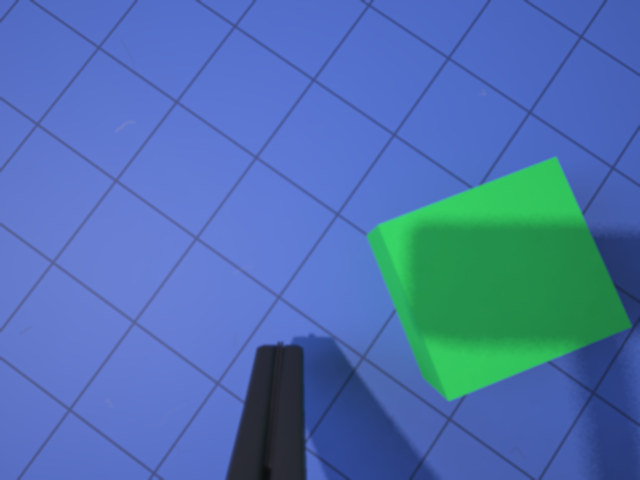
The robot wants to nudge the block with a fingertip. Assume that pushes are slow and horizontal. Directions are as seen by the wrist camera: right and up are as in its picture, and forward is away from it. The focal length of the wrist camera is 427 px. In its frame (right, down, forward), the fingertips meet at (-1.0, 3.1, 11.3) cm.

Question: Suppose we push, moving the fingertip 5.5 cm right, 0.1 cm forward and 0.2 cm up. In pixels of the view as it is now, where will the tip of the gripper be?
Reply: (488, 347)

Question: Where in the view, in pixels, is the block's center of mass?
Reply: (484, 276)

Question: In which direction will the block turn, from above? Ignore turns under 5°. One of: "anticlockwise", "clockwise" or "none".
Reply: anticlockwise
